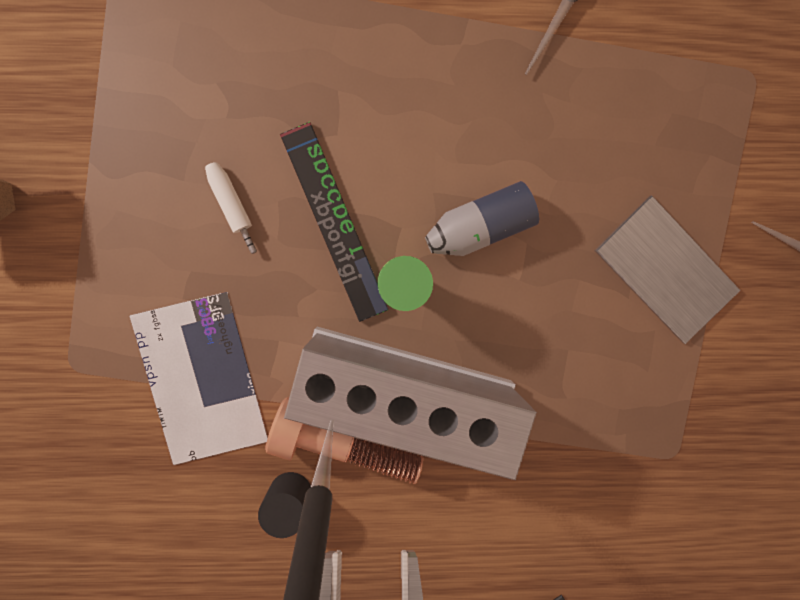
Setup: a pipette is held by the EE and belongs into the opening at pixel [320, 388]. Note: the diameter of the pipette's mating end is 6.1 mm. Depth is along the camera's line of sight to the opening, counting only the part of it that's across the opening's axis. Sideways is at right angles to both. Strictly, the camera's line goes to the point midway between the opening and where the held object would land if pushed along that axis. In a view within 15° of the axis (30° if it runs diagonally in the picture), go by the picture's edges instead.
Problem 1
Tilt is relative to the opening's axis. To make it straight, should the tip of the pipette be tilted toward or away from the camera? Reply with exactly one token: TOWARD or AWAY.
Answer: AWAY

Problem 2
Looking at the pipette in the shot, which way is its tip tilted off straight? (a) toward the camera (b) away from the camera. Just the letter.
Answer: a

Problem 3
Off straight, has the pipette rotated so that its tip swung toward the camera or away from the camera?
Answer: Toward the camera

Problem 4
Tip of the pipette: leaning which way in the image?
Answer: Left

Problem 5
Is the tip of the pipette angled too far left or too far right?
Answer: Too far left

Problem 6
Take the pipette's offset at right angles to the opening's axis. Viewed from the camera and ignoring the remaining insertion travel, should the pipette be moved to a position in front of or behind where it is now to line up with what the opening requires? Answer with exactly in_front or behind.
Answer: in_front

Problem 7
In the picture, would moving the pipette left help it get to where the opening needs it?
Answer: Yes

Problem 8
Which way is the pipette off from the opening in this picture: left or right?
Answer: right

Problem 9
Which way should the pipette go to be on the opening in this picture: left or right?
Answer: left
